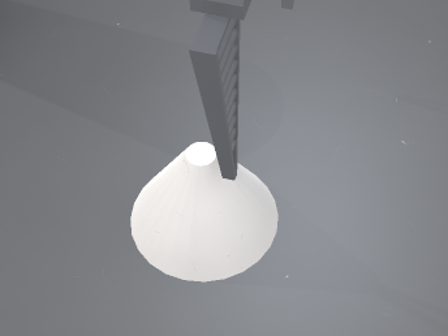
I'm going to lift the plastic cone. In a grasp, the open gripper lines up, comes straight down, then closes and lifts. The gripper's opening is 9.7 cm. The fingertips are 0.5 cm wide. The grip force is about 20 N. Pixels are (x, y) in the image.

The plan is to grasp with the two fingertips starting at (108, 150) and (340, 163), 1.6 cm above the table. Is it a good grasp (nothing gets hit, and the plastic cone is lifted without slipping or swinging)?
No
